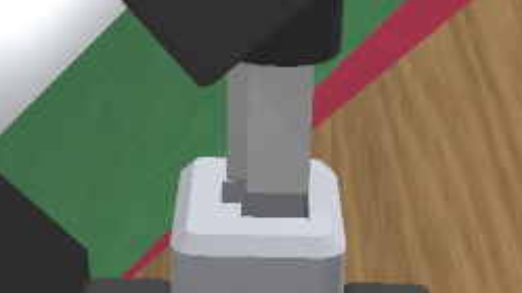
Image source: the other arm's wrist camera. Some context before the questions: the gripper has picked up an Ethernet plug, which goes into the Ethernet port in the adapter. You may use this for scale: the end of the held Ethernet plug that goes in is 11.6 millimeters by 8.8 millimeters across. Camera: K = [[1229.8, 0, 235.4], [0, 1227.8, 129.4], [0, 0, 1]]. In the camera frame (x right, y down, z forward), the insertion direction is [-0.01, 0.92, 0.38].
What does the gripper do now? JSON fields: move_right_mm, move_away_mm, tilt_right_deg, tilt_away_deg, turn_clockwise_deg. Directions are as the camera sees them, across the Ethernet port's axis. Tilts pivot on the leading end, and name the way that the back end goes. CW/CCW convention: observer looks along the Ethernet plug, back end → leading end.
{"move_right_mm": -0.2, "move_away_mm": -0.2, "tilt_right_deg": 0, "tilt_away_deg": 0, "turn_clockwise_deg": 0}

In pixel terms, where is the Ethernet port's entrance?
(274, 192)

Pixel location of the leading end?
(277, 172)

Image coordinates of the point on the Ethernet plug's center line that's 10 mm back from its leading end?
(279, 87)

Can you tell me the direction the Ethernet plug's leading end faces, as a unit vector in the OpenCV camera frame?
[-0.01, 0.92, 0.38]

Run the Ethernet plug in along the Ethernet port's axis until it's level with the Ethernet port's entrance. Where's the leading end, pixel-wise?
(276, 191)

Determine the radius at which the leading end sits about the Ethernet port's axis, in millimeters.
0
